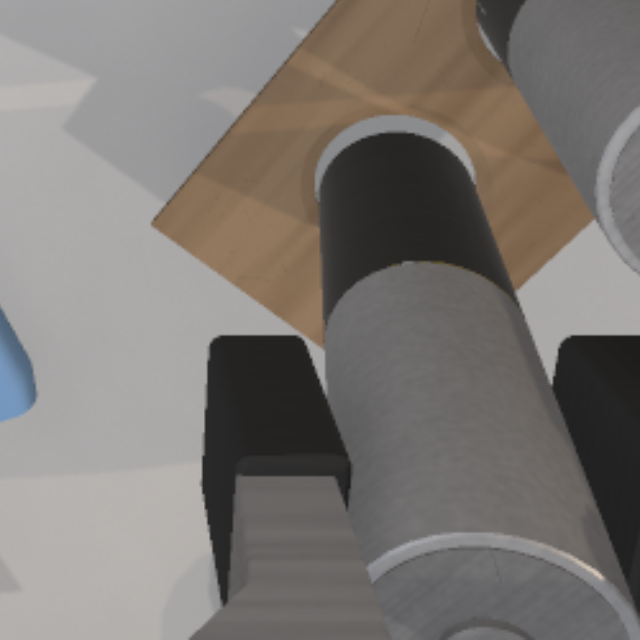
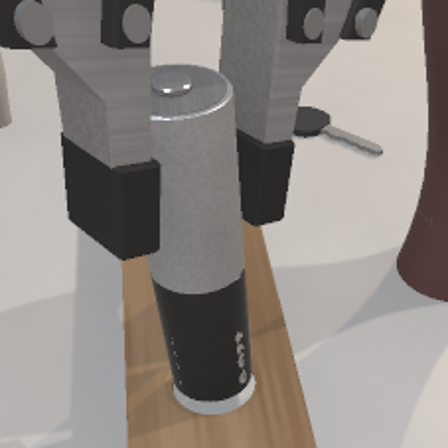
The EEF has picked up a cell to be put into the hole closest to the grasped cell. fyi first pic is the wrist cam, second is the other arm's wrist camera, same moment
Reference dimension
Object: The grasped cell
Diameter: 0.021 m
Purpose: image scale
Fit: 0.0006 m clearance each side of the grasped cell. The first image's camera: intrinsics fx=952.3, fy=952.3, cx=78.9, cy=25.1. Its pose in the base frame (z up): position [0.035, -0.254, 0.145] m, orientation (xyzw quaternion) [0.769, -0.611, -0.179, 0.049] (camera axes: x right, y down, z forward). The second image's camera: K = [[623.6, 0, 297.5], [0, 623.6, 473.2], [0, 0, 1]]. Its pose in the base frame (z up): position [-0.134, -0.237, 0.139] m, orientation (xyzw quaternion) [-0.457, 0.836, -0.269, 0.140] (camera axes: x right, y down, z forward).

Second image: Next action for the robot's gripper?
It's lined up and straight, so push it straight in.
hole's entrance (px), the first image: [394, 189]
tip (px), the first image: [395, 199]
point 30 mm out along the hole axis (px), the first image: [418, 309]
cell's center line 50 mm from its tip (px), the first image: [447, 455]
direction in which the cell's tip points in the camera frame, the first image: [0.21, -0.29, 0.93]
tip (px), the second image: [212, 373]
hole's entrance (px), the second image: [213, 381]
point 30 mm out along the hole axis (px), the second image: [201, 290]
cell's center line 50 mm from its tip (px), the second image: [187, 196]
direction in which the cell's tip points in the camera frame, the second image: [-0.01, 0.58, 0.82]
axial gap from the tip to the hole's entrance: 3.1 mm
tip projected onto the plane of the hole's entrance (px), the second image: [213, 381]
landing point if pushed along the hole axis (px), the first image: [393, 189]
